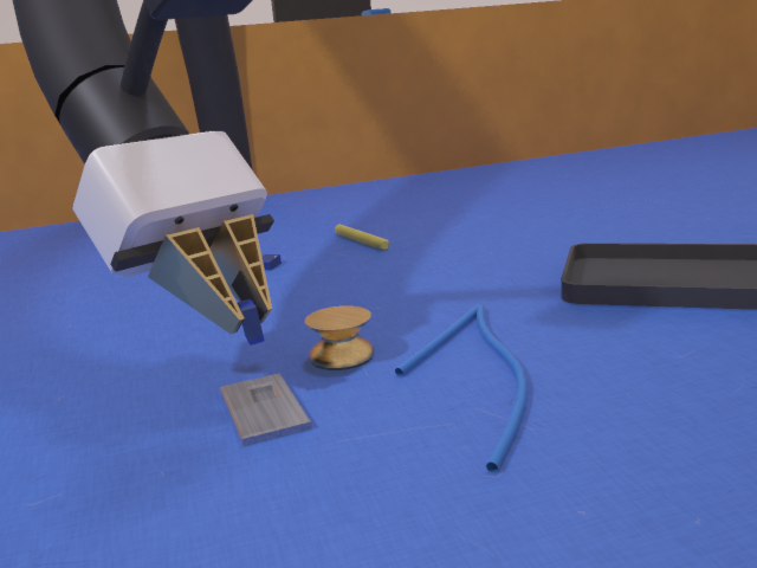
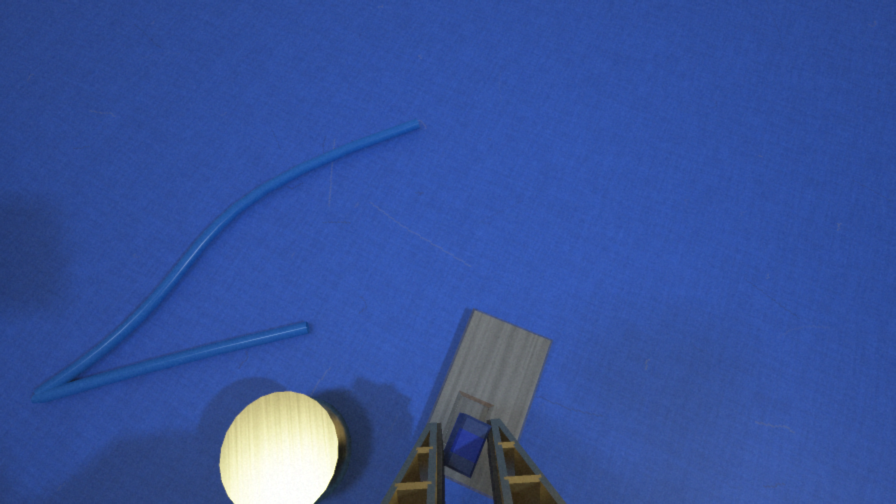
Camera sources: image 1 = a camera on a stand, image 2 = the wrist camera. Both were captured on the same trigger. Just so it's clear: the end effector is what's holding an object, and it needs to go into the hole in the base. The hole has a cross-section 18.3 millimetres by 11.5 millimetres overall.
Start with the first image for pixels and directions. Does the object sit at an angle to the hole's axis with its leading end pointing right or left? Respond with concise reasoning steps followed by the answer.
Leading end at (254, 339)
20 mm back along its center line: (246, 304)
If it were straight, that would be at (249, 303)
The difference has a component of 3.6 px left
At about 1.97 px/mm, that's 3.6 / 1.97 = 1.8 mm
Its back end leans asin(1.8 / 20) = 5° that way, so its leading end points right
Final answer: right
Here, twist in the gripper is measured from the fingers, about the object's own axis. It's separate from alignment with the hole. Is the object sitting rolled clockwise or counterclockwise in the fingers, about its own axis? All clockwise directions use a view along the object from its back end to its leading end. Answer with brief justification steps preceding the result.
Across its leading end, its midline runs from (248, 341) to (260, 337)
Square in the fingers, that would run from (250, 341) to (259, 337)
So it's rolled about 28° clockwise
Final answer: clockwise
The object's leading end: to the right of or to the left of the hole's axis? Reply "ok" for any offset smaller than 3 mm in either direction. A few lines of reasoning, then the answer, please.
Leading end at (254, 339), hole at (263, 391)
Gap along the axis ≈ 27.9 mm
Pushed straight in, it lands at (261, 387)
Its miss has a component of 1.1 px left
Scale that way ≈ 1.9 px/mm
Offset = 1.1 / 1.9 = 0.6 mm
Final answer: ok
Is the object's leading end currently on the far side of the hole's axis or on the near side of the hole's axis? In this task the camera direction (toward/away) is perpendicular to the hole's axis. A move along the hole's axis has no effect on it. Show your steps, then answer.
Leading end at (254, 339), hole at (263, 391)
Gap along the axis ≈ 27.9 mm
Pushed straight in, it lands at (261, 387)
Its miss has a component of 4.5 px to the far side
Scale that way ≈ 0.8 px/mm
Offset = 4.5 / 0.8 = 5.6 mm
Final answer: far side
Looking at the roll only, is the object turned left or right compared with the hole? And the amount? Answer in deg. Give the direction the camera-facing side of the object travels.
2° left
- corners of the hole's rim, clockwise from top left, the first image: (249, 387), (270, 382), (278, 396), (256, 401)
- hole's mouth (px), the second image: (466, 425)
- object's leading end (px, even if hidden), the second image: (461, 440)
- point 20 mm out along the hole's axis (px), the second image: (468, 423)
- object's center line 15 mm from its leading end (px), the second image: (466, 444)
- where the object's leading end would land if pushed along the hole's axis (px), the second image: (459, 439)
